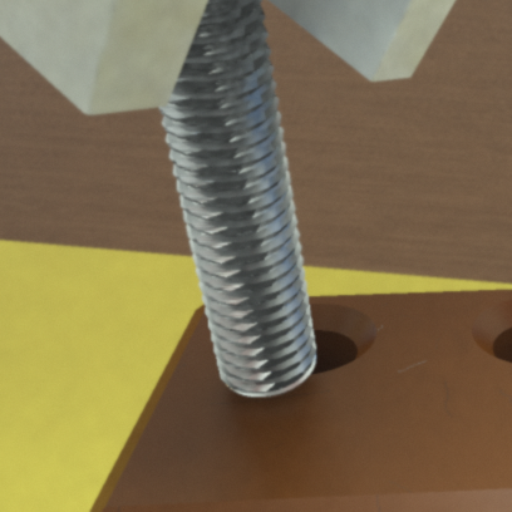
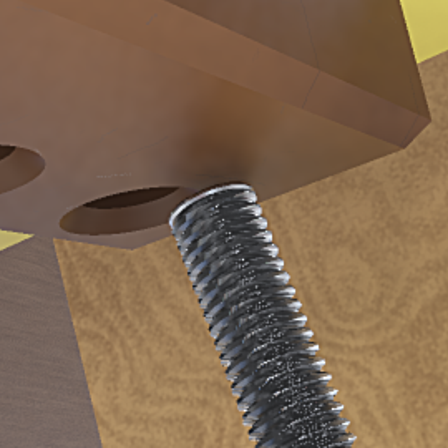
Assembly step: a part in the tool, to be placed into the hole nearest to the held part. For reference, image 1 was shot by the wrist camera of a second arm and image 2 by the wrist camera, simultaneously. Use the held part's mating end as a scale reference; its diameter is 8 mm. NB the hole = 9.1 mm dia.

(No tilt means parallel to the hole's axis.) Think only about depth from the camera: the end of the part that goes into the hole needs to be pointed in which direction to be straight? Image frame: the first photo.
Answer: Toward the camera
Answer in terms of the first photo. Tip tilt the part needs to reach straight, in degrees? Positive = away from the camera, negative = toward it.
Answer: -11°
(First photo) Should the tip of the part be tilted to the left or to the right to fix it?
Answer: The tip should be tilted to the left.
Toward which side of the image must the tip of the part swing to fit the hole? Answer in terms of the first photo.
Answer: Left
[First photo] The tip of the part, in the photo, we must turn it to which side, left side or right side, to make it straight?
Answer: left
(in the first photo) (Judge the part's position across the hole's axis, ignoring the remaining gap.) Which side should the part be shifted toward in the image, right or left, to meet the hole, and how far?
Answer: Right, 3 mm
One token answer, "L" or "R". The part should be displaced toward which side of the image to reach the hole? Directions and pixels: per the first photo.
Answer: R
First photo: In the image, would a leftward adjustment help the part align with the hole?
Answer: No
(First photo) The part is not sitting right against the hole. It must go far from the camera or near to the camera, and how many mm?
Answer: Far from the camera, by 6 mm.
